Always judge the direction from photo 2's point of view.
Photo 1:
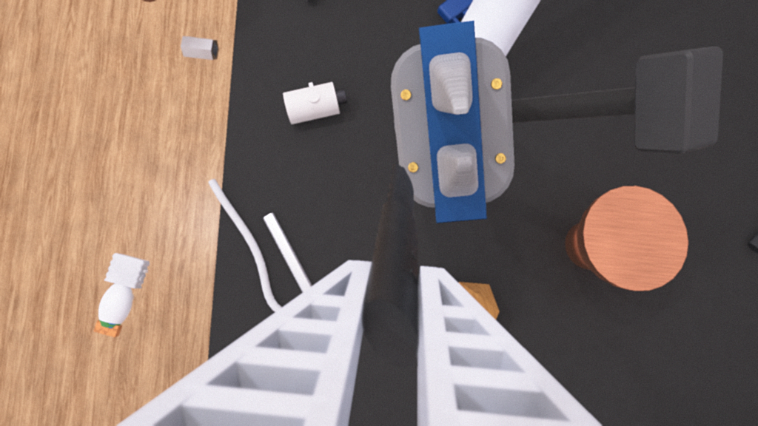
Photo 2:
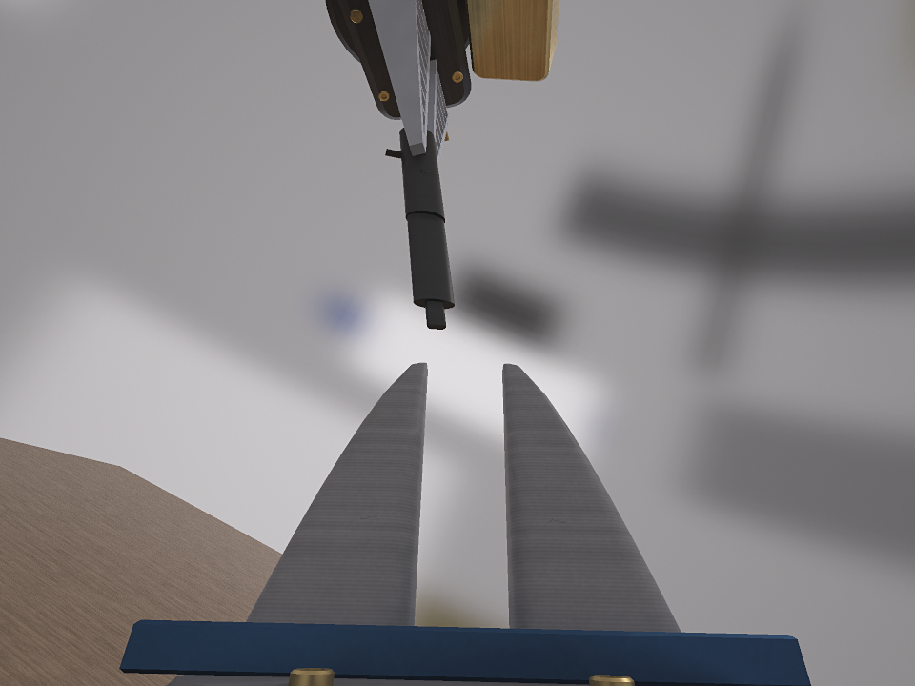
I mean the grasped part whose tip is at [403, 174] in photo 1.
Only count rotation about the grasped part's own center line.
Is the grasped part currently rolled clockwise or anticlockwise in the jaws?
clockwise
